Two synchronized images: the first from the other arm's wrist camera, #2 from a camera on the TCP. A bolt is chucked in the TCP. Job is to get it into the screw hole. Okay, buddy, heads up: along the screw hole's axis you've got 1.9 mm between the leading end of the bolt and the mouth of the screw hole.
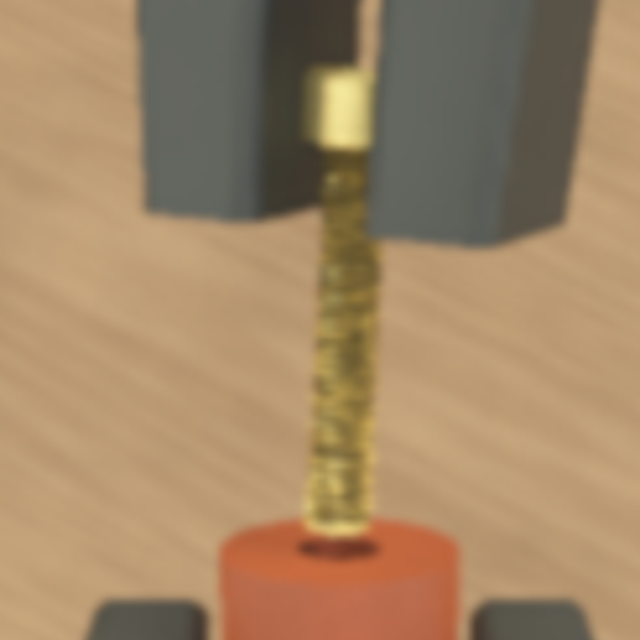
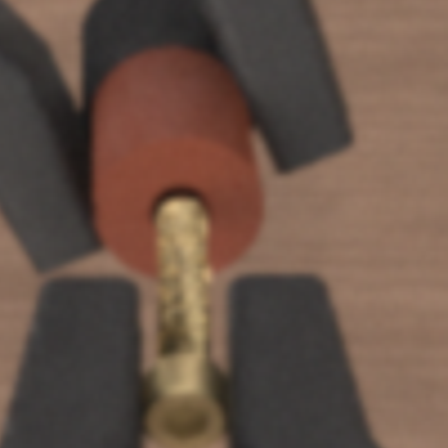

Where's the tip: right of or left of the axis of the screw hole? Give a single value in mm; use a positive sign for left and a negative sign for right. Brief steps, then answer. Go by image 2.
Tip at (182, 218), screw hole at (180, 211)
Gap along the axis ≈ 1.9 mm
Pushed straight in, it lands at (181, 209)
Its miss has a component of 0.9 px right
Scale that way ≈ 9.54 px/mm
Offset = 0.9 / 9.54 = 0.1 mm
=> -0.1
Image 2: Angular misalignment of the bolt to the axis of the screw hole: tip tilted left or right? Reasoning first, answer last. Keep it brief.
Tip at (182, 218)
30 mm back along its center line: (185, 400)
If it were straight, that would be at (202, 400)
The difference has a component of 17.5 px left
At about 11.33 px/mm, that's 17.5 / 11.33 = 1.5 mm
Its back end leans asin(1.5 / 30) = 3° that way, so its tip points right
=> Right
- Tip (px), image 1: (337, 525)
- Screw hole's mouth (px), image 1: (339, 548)
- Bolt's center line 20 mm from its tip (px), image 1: (351, 255)
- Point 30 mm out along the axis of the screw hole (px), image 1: (340, 139)
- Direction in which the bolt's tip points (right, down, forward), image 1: [-0.05, 0.96, 0.27]
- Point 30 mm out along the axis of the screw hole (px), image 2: (200, 389)
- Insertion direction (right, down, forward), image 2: [-0.07, -0.51, 0.86]
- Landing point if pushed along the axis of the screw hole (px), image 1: (337, 549)
